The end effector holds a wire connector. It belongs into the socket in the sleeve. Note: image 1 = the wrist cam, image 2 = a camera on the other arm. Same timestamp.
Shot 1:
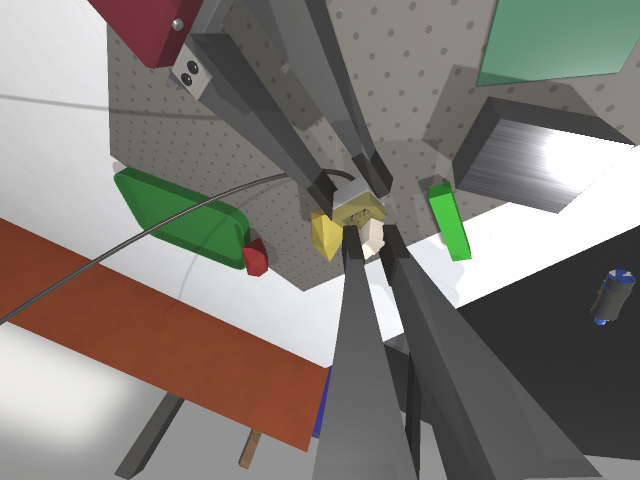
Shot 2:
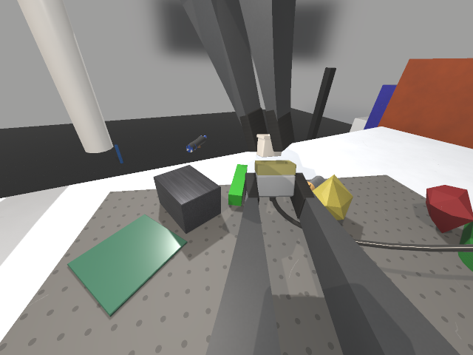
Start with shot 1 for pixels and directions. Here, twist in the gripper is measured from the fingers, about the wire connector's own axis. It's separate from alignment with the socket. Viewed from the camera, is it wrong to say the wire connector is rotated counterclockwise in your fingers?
Yes
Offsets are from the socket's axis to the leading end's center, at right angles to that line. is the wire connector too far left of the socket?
no
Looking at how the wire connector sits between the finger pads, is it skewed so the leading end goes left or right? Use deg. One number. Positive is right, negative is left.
13
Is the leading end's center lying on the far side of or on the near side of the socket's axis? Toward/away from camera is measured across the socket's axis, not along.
Far side
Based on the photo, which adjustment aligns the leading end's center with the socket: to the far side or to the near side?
Near side
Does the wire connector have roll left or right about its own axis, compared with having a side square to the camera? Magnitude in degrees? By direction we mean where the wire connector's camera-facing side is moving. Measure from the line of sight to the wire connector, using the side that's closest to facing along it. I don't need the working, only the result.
Right, 26°
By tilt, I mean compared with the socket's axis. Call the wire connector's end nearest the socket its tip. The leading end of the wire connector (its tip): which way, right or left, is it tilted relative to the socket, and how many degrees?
Right, 6°
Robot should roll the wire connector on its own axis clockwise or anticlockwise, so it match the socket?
clockwise
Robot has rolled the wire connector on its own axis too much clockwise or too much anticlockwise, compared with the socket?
anticlockwise
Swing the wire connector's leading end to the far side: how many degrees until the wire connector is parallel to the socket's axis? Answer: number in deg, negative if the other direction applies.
-2
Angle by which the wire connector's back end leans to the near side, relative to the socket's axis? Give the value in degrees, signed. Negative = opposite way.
2
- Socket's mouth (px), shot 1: [357, 218]
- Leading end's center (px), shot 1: [369, 228]
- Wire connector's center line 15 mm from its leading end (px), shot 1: [367, 249]
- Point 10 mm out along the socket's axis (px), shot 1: [358, 232]
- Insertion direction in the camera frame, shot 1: [0.09, -0.83, 0.55]
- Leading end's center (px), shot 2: [268, 155]
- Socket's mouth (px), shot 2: [274, 162]
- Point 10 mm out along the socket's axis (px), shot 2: [275, 148]
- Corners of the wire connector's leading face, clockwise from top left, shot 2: [255, 154], [274, 153], [281, 156], [262, 157]
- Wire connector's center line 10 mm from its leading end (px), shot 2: [270, 142]
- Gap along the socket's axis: 4.2 mm
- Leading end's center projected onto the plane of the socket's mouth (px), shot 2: [268, 160]
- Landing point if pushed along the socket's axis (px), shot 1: [369, 222]
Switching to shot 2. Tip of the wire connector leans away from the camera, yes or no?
Yes
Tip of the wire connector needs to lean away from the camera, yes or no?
No
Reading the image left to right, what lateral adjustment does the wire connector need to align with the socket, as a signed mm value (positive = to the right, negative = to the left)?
+4.5 mm
